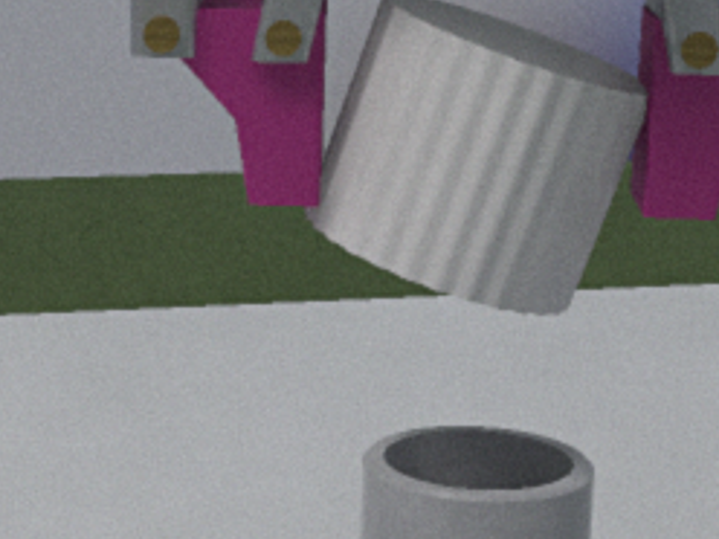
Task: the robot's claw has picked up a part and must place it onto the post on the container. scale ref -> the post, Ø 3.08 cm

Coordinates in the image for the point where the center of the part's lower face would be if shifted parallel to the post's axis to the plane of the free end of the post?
(428, 458)

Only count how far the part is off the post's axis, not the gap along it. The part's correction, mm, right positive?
6.6 mm

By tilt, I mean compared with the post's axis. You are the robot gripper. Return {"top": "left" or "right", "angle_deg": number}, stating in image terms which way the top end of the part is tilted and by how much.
{"top": "right", "angle_deg": 18}

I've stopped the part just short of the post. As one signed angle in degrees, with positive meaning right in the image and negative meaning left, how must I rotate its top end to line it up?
-18°

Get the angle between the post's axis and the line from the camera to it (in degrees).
72°

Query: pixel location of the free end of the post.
(478, 459)

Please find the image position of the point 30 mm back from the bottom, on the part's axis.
(518, 42)

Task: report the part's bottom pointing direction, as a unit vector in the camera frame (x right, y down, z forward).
[-0.32, 0.92, 0.24]

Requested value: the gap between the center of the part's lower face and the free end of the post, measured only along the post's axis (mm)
27.5 mm

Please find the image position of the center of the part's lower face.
(436, 257)

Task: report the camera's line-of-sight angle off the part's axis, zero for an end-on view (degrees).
78°

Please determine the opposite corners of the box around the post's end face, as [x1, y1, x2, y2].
[367, 425, 590, 495]
